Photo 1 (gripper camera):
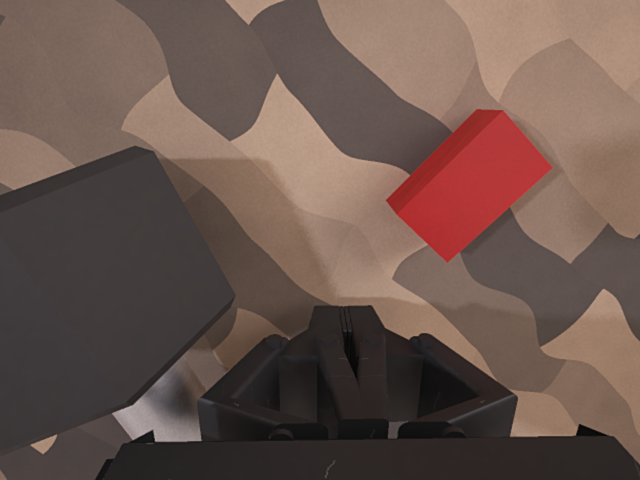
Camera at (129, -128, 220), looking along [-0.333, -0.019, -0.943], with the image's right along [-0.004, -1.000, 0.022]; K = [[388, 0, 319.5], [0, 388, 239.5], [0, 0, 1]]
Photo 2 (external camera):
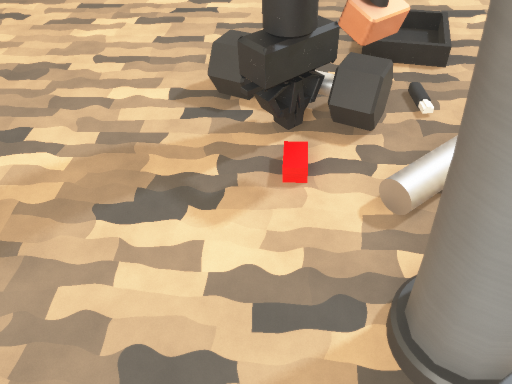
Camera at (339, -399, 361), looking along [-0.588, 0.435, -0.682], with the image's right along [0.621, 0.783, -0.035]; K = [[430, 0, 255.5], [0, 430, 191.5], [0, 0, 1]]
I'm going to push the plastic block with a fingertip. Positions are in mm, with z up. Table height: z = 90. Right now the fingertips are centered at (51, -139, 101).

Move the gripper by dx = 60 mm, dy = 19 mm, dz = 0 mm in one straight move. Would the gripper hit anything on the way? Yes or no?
Yes
